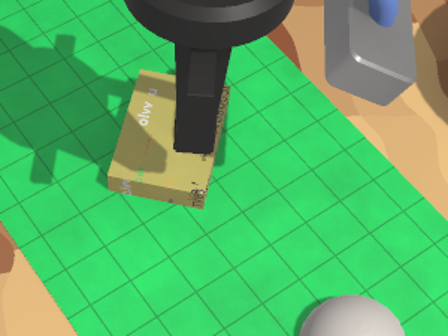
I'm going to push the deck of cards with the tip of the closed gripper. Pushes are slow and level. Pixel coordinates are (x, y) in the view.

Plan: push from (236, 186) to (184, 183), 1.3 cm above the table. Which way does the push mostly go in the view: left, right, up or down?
left

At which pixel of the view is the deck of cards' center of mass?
(170, 137)

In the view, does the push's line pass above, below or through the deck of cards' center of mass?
Below it

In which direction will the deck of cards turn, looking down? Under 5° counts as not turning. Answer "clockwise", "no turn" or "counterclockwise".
clockwise
